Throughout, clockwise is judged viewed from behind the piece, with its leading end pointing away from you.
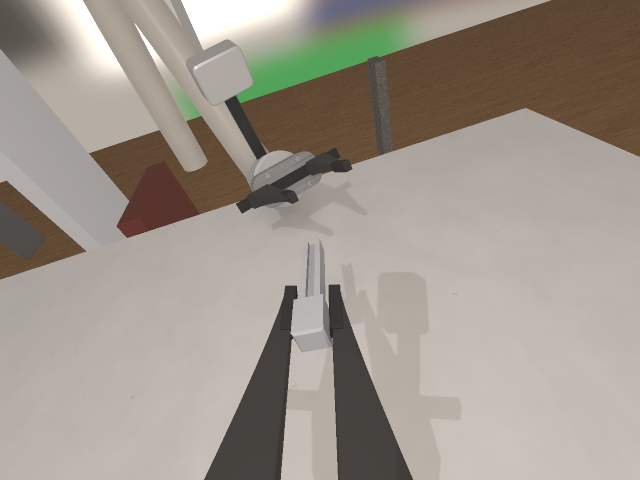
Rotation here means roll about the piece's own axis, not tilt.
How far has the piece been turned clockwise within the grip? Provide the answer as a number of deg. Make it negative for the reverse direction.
-15
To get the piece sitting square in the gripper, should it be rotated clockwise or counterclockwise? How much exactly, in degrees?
15 degrees clockwise
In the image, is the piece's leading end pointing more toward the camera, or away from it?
Away
